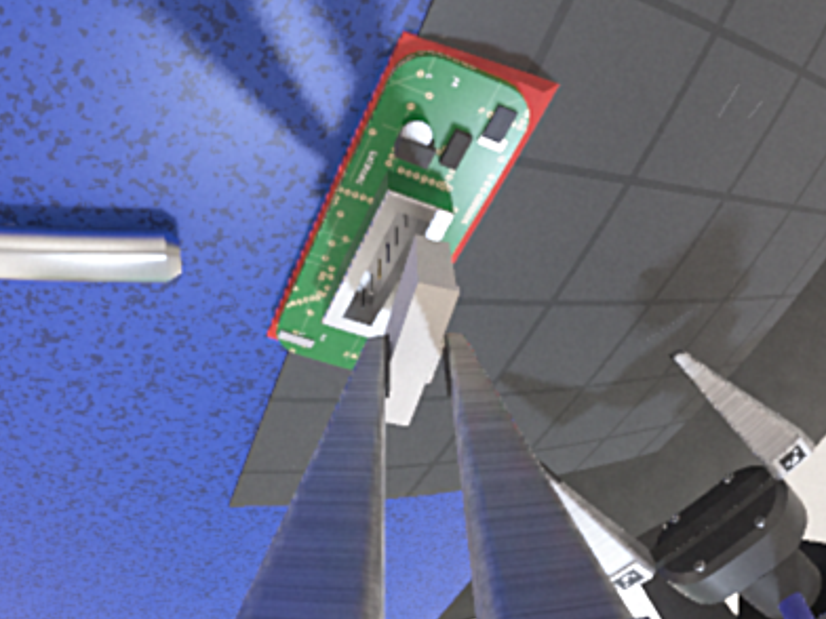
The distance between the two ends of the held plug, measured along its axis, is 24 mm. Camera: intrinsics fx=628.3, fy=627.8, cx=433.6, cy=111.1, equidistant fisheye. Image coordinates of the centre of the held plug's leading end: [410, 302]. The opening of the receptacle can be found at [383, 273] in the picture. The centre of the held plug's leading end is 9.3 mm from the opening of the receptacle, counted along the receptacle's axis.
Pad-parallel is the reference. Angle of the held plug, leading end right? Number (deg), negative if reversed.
0

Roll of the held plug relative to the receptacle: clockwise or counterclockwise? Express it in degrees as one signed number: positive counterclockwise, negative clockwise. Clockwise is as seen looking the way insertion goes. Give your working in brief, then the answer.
Across its leading end, its midline runs from [394, 299] to [426, 306]
Matched to the receptacle, that would run from [395, 297] to [425, 308]
So it's rolled about 8° counterclockwise
Answer: 8

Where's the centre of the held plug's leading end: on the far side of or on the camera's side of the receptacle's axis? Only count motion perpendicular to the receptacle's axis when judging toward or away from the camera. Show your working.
Leading end at [410, 302], receptacle at [383, 273]
Gap along the axis ≈ 9.3 mm
Pushed straight in, it lands at [409, 279]
Its miss has a component of 6.5 px away from the camera
Scale that way ≈ 2.85 px/mm
Offset = 6.5 / 2.85 = 2.3 mm
Answer: far side

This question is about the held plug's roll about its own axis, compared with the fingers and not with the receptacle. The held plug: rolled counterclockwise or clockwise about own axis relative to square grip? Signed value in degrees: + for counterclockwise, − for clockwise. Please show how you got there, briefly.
Across its leading end, its midline runs from [394, 299] to [426, 306]
Square in the fingers, that would run from [393, 303] to [427, 302]
So it's rolled about 17° clockwise
Answer: -17

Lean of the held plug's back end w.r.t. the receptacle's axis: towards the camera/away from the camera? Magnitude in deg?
towards, 9 deg

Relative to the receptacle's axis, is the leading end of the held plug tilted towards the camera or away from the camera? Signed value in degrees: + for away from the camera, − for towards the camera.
9

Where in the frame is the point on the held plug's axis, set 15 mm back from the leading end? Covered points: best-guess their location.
[411, 337]

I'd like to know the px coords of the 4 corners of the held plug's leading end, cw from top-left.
[415, 233], [449, 242], [406, 363], [375, 356]

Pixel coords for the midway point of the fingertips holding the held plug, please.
[416, 340]

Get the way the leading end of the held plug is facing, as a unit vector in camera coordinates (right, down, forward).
[-0.05, -0.27, 0.96]

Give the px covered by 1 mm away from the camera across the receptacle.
2.9

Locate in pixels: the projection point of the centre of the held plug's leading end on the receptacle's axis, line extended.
[383, 297]
